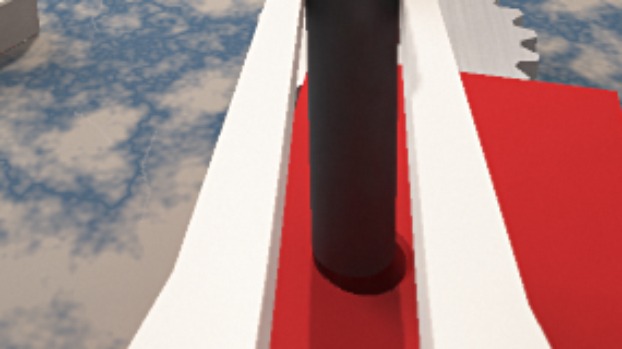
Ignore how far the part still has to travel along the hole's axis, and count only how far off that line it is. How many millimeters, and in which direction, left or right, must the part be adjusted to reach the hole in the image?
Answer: 1 mm, right
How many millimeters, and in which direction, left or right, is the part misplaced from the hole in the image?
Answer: 1 mm, left
